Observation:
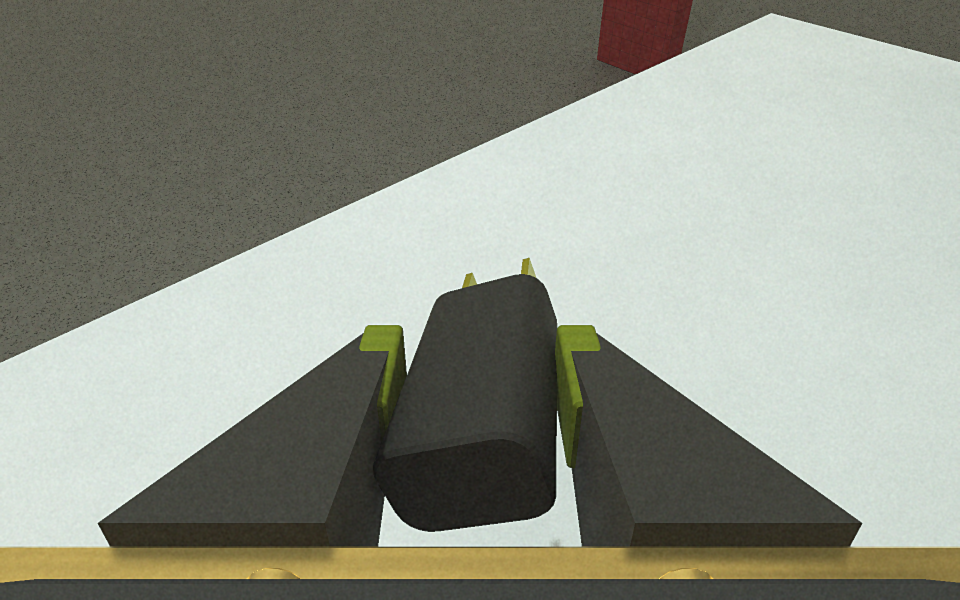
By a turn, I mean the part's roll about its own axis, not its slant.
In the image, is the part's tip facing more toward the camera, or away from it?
Away

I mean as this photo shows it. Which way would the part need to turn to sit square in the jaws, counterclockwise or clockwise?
Clockwise
